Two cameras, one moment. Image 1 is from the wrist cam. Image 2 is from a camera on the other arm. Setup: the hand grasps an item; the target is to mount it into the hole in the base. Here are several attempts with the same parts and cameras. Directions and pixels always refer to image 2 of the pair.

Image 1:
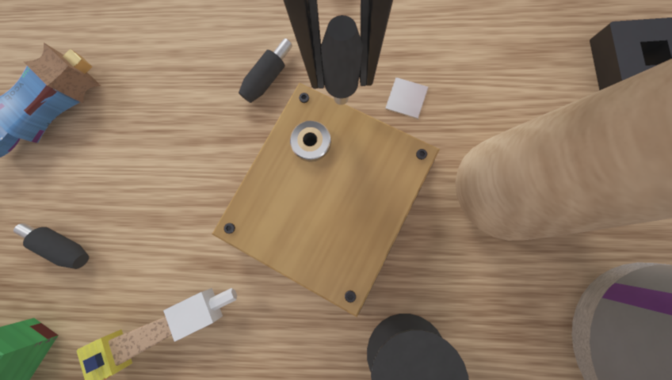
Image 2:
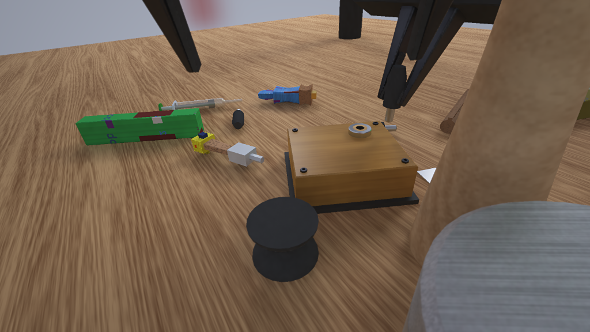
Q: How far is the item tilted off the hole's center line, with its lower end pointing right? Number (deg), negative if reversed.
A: -3
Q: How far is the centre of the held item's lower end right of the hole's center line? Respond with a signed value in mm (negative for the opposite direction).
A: +18.1

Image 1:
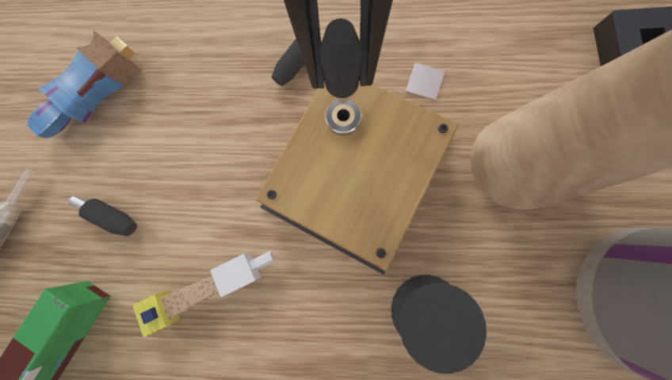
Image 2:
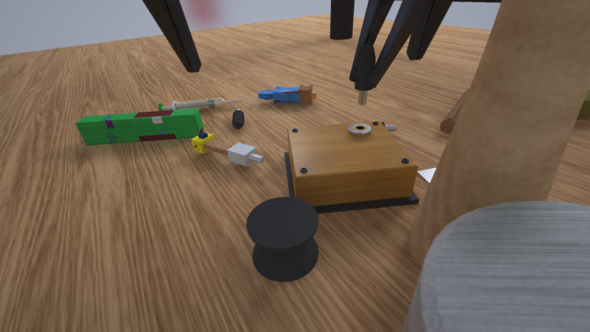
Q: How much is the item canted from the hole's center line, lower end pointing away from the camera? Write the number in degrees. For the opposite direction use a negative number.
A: 0
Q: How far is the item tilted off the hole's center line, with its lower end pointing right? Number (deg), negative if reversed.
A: 0
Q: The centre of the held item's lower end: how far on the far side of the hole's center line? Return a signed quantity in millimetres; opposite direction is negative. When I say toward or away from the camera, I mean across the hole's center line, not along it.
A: 0.0
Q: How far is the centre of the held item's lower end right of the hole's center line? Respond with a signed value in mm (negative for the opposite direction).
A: 0.0
